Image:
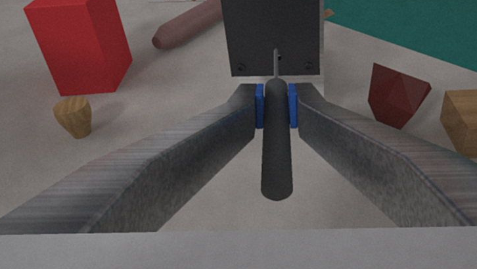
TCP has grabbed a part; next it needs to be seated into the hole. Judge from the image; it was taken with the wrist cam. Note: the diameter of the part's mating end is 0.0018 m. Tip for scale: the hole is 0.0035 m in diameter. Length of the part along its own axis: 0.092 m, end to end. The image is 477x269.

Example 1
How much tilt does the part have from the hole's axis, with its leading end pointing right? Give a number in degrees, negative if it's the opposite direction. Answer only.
-4
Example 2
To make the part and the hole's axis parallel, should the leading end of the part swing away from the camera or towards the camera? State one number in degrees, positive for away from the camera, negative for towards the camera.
-1
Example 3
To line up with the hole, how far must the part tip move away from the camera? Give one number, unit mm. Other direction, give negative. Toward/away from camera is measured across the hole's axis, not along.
5.7
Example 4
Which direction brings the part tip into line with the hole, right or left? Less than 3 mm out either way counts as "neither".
neither
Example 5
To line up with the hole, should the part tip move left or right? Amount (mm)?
1.6 mm right
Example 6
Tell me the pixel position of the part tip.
[275, 48]
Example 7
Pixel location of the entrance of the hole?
[277, 57]
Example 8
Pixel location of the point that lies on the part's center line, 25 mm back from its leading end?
[276, 74]
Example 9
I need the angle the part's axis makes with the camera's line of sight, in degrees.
26
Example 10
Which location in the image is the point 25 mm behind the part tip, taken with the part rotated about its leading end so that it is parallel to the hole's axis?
[271, 74]
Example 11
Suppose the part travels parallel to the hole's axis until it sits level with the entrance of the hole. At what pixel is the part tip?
[276, 47]
